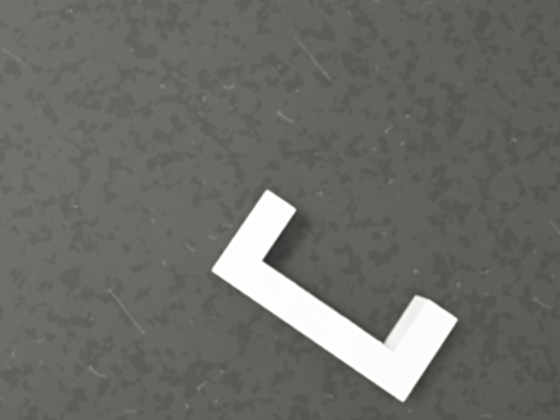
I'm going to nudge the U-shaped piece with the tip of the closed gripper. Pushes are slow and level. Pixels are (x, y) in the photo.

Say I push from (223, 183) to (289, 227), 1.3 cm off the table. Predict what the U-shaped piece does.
It slides, and turns clockwise by about 10° (seen from above).
